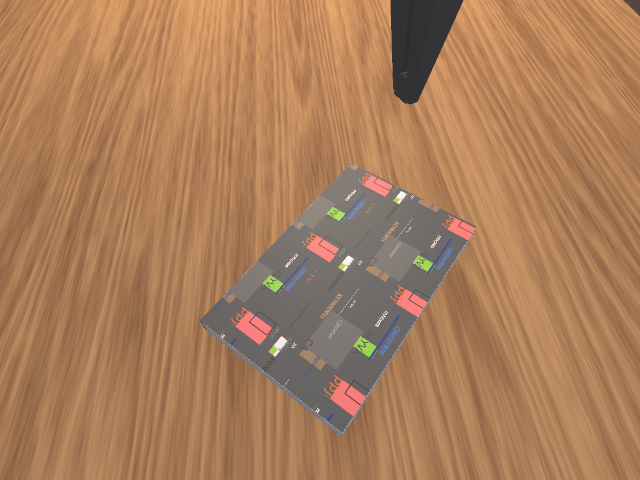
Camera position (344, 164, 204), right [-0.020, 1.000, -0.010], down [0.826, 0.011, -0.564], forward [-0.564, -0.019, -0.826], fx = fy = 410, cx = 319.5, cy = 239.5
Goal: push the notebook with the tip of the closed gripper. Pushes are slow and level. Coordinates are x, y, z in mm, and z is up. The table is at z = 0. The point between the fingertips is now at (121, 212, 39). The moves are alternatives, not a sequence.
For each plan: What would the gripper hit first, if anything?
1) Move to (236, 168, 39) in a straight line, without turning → Nothing
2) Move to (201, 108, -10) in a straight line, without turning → The table
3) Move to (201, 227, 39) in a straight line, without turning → Nothing
